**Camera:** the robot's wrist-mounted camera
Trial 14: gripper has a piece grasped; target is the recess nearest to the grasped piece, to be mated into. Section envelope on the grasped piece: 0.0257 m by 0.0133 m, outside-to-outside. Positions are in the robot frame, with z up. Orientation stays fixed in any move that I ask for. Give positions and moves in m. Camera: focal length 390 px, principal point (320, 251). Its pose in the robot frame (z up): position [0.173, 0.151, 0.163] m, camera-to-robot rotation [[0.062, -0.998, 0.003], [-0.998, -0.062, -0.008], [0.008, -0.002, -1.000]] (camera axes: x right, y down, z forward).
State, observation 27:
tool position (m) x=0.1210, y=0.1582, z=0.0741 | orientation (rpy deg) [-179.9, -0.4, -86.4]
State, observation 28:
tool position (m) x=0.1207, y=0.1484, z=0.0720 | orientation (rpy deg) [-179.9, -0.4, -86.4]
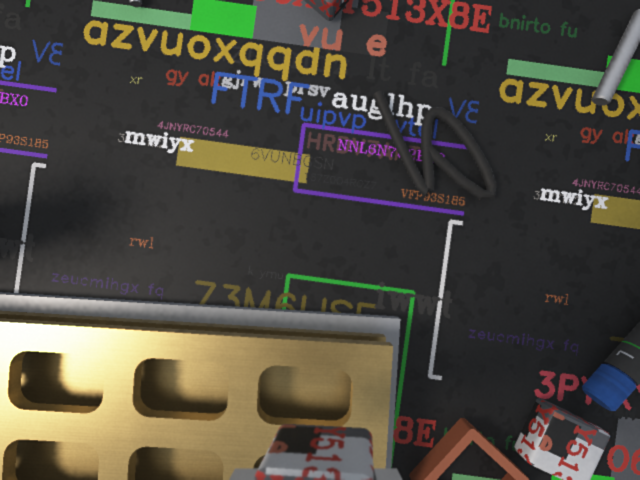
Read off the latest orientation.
[-179.9, -0.4, -86.4]
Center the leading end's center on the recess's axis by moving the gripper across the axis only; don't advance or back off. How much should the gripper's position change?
x=0.0026, y=0.0065, z=0.0000
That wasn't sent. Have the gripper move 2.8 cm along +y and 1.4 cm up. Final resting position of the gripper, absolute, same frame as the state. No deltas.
x=0.1207, y=0.1764, z=0.0860
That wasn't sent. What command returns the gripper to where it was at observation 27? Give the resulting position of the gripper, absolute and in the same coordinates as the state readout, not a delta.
x=0.1210, y=0.1582, z=0.0741
